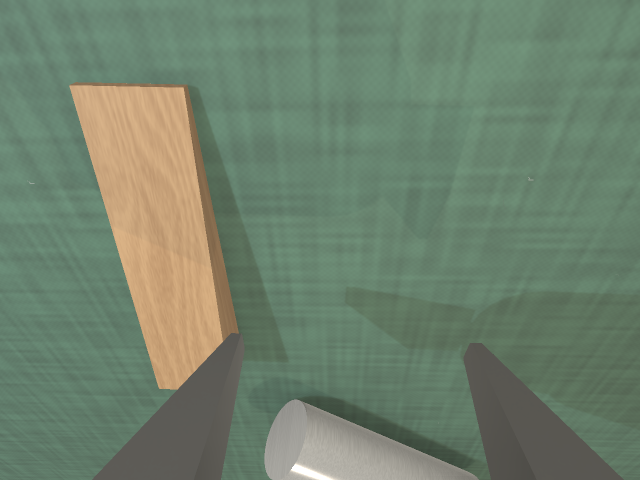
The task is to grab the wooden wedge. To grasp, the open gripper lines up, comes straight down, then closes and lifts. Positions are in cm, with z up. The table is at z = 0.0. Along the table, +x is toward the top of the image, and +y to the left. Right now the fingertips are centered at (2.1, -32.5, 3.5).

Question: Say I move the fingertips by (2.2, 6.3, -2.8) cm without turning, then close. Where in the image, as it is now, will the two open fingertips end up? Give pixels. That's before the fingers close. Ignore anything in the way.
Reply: (67, 226) and (270, 234)

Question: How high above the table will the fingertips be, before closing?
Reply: 0.7 cm

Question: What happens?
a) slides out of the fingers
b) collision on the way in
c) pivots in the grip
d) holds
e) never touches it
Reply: d

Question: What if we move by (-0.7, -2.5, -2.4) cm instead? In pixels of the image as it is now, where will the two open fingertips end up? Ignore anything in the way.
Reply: (324, 300) and (510, 307)

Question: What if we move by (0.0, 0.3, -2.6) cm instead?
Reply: (248, 281) and (437, 288)

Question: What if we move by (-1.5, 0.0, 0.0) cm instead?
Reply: (249, 368) and (455, 377)

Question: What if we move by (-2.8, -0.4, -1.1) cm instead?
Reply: (269, 362) and (451, 369)
